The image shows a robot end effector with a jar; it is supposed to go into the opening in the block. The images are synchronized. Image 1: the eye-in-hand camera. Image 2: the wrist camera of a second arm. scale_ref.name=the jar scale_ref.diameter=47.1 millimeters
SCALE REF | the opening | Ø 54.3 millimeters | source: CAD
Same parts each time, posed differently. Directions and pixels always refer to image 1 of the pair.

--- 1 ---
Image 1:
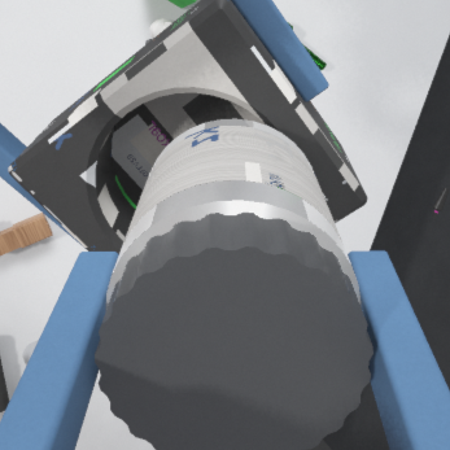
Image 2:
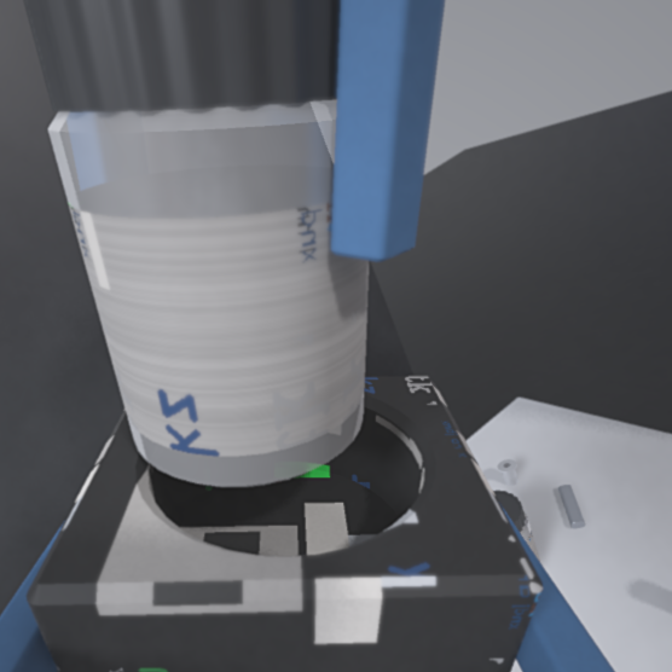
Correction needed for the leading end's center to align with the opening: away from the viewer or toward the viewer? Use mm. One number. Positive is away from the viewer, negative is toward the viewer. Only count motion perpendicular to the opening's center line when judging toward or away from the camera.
-0.9
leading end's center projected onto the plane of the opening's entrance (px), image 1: (232, 197)
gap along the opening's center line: 1.7 mm

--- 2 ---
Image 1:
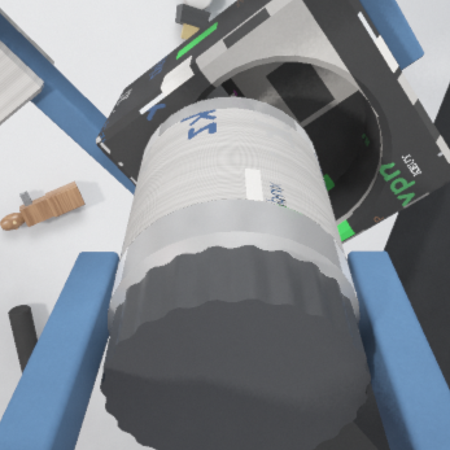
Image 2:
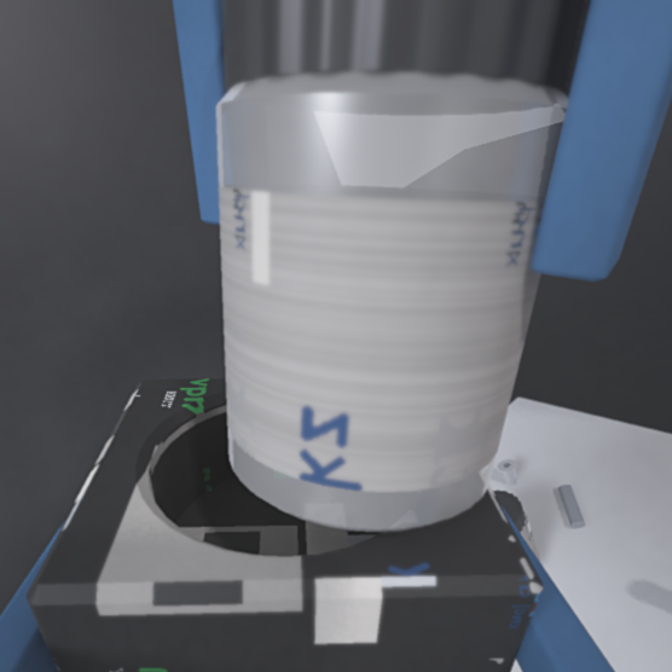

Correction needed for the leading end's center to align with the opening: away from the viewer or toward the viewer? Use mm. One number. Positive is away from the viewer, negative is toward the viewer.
-1.2
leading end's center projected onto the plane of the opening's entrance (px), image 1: (230, 171)
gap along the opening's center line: 2.2 mm

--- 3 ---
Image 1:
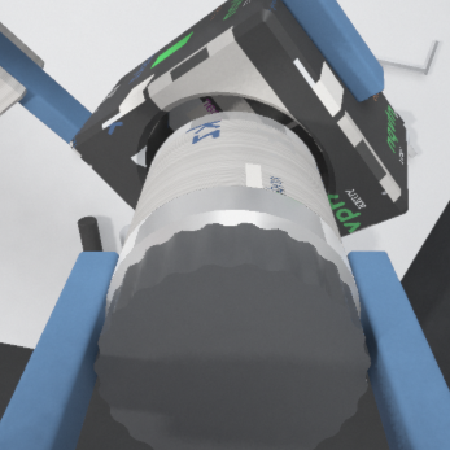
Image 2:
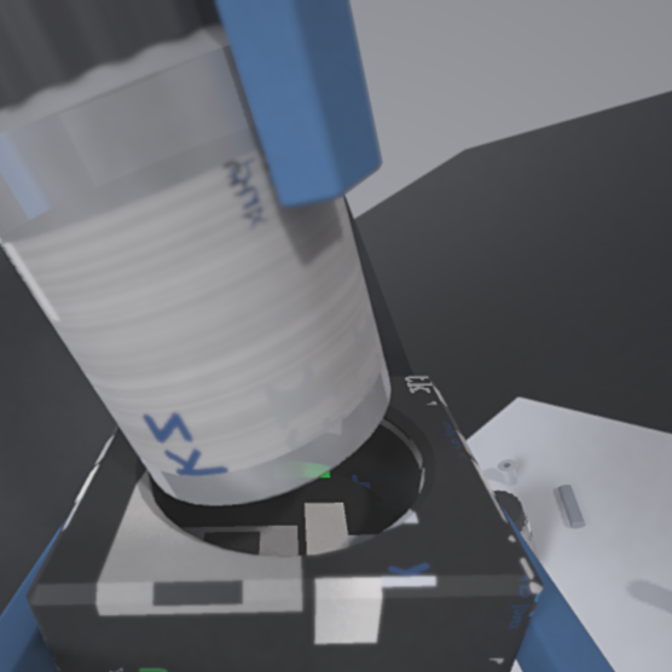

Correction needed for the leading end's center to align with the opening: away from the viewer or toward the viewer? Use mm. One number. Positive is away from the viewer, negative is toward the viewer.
2.9
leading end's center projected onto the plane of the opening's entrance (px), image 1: (239, 176)
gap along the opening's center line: 6.9 mm

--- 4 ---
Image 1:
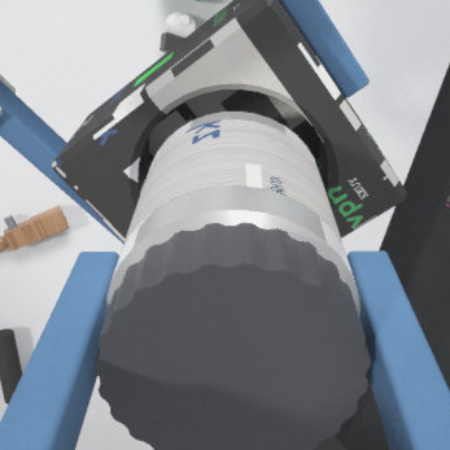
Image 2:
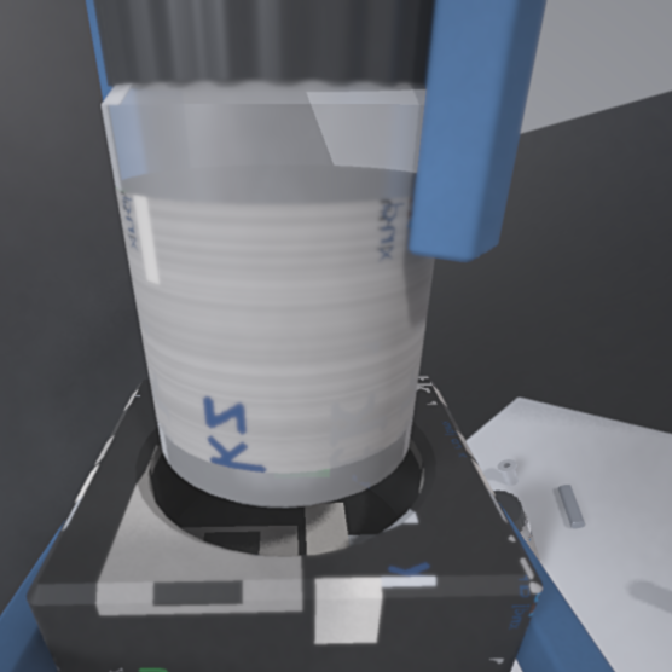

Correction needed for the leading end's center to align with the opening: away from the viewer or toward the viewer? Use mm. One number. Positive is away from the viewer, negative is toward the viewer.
0.0
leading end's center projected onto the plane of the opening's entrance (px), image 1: (234, 186)
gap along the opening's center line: 3.3 mm

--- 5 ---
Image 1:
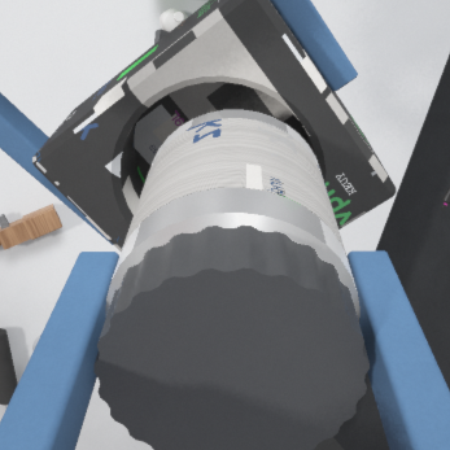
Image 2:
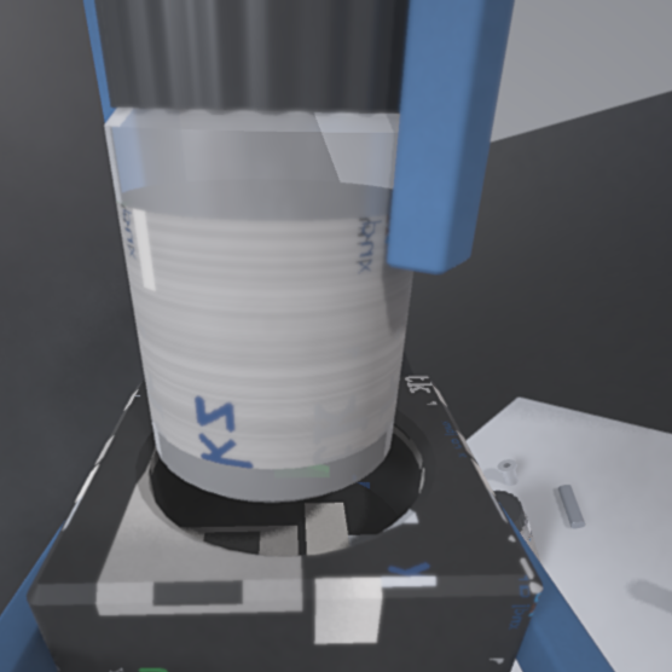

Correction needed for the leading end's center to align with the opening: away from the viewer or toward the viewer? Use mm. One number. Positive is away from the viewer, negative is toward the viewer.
-1.8
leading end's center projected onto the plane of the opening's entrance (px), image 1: (235, 188)
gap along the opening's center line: 0.6 mm
